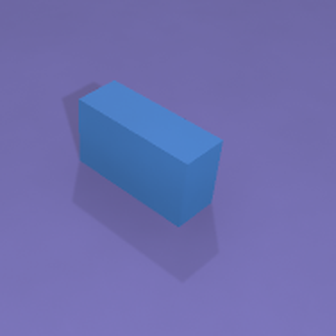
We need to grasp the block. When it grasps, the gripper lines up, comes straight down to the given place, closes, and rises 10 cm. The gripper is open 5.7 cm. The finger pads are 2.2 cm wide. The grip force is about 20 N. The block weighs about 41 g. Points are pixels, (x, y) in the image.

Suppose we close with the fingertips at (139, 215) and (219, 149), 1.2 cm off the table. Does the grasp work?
Yes
